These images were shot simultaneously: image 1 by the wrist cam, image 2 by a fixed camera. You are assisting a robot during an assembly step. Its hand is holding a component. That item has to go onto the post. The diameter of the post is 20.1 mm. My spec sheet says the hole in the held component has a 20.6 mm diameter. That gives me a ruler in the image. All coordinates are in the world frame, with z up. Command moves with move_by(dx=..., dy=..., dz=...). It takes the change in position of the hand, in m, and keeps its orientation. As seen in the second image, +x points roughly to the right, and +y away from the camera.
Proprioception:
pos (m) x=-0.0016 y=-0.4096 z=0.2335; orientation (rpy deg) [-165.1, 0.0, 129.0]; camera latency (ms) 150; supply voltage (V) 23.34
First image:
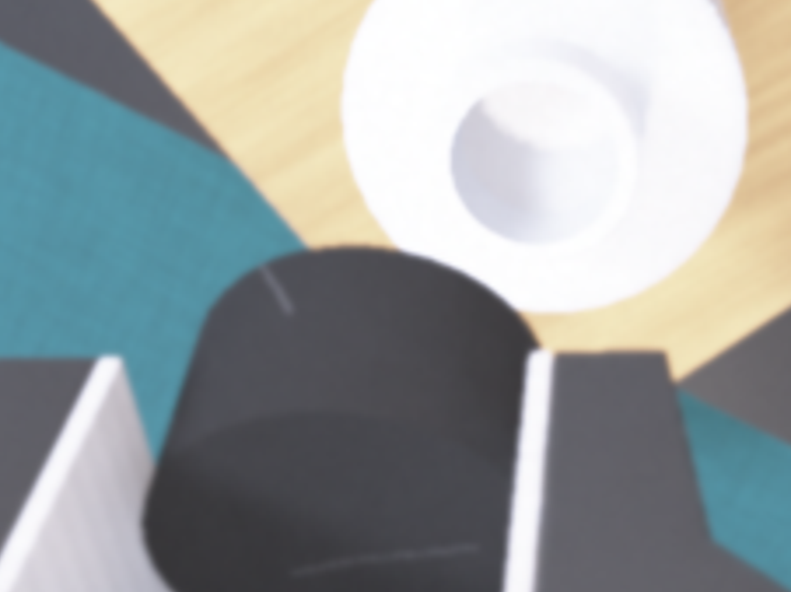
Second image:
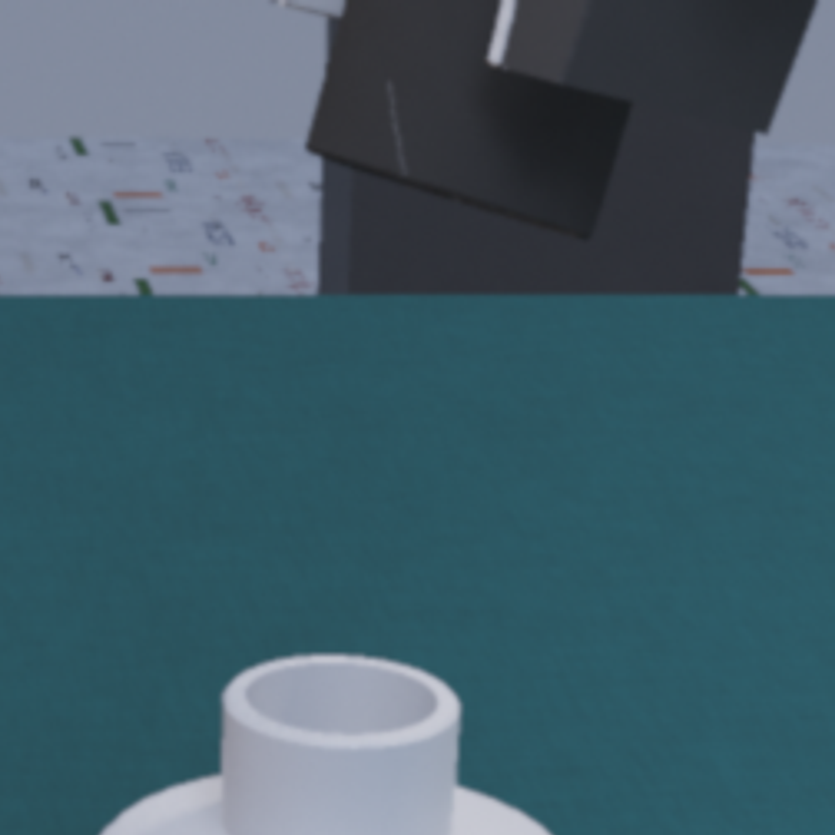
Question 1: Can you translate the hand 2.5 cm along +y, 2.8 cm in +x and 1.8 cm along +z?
move_by(dx=0.0280, dy=0.0250, dz=0.0180)
